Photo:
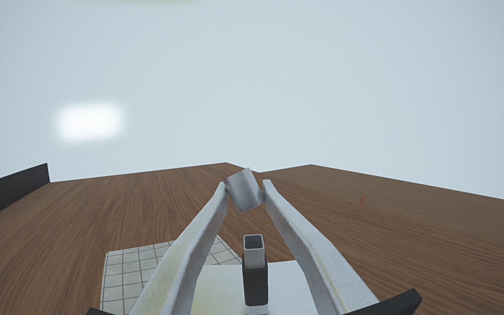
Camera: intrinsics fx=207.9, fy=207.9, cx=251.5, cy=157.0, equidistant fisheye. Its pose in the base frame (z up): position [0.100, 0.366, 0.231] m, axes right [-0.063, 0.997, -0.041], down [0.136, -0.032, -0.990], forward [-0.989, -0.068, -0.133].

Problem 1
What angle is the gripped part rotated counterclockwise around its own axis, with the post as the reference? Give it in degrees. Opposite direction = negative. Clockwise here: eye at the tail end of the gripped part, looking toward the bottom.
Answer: -1.3
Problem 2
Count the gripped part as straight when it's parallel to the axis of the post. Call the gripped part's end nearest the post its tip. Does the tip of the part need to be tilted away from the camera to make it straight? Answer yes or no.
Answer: yes
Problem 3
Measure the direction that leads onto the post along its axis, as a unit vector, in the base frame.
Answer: [0.00, 0.00, -1.00]
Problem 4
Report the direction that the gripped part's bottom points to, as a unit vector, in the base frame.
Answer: [0.15, 0.41, -0.90]
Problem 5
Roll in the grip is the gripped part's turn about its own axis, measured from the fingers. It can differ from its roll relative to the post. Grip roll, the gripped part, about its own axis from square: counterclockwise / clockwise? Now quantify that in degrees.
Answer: Clockwise, 3.7°
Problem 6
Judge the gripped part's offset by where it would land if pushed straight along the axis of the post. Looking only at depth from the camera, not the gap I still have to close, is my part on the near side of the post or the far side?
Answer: It's on the far side.
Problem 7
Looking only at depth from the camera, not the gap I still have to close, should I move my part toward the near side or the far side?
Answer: Toward the near side.
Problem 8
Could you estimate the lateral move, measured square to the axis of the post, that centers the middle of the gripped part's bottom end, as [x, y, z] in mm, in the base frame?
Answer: [17.0, 1.1, 0.0]
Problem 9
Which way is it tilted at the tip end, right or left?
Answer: right
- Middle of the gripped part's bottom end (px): x=252, y=205
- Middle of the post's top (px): x=253, y=241
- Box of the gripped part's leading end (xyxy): [238, 196, 265, 214]
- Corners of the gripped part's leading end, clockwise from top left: x=241, y=207, x=263, y=196, x=265, y=202, x=238, y=214
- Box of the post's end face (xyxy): [243, 234, 264, 250]
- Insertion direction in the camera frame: [0.04, 0.99, 0.13]
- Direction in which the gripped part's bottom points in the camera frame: [0.44, 0.90, -0.05]
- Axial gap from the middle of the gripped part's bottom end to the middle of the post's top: 20.2 mm
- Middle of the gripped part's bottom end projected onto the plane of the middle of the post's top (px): x=253, y=230
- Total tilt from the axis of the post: 25.8°
